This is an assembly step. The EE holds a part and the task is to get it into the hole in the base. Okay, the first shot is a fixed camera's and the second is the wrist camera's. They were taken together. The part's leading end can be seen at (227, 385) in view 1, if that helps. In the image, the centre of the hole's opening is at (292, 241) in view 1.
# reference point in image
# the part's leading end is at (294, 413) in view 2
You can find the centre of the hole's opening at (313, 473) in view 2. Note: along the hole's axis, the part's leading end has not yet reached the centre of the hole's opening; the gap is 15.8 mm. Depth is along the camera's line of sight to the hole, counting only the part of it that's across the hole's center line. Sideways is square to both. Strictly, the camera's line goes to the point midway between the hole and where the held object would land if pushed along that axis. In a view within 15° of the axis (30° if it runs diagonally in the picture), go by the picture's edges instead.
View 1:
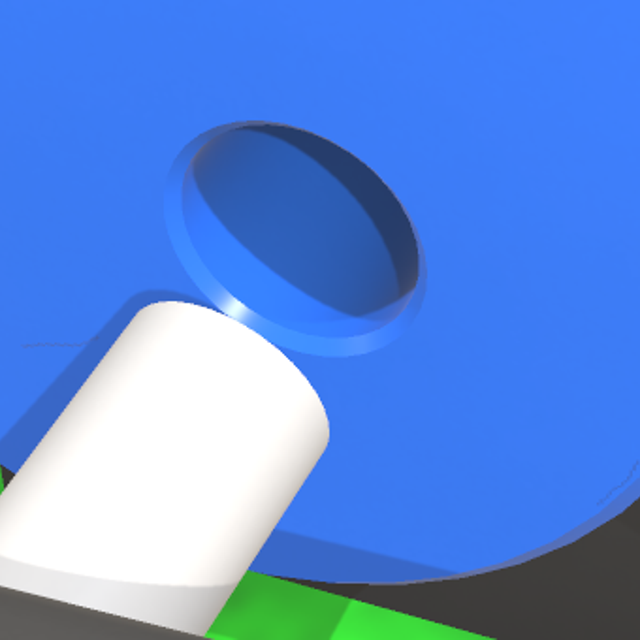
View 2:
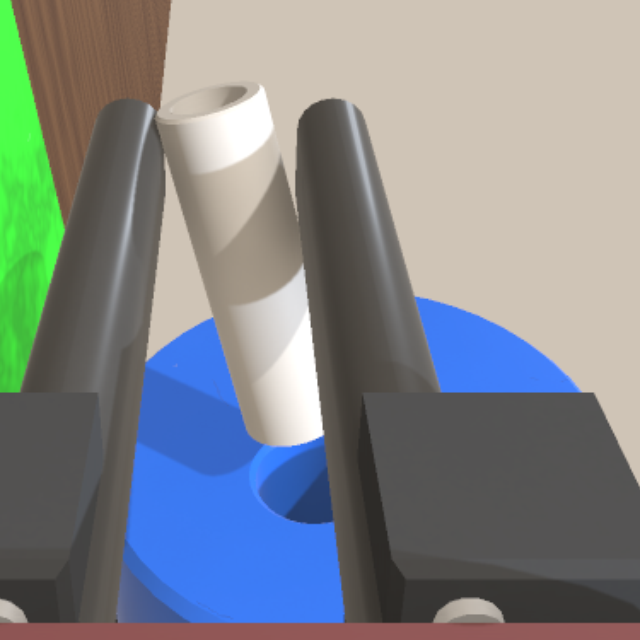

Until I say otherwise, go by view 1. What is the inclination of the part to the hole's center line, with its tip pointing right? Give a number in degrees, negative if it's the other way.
1

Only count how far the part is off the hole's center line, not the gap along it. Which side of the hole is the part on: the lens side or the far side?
the far side

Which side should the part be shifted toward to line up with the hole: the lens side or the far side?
the lens side

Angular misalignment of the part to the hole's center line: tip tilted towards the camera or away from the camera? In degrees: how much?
towards, 12 degrees

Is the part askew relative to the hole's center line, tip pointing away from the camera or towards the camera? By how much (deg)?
towards, 12 degrees
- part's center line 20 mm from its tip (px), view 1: (95, 575)
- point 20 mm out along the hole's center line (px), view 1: (191, 387)
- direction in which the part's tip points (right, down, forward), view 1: [0.49, -0.62, 0.62]
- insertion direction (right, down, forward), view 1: [0.40, -0.49, 0.77]
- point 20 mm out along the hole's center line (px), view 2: (309, 391)
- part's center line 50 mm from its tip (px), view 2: (227, 168)
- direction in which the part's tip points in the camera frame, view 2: [0.25, 0.92, 0.29]
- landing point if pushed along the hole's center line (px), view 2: (298, 477)
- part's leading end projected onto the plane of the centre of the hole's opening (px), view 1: (304, 270)
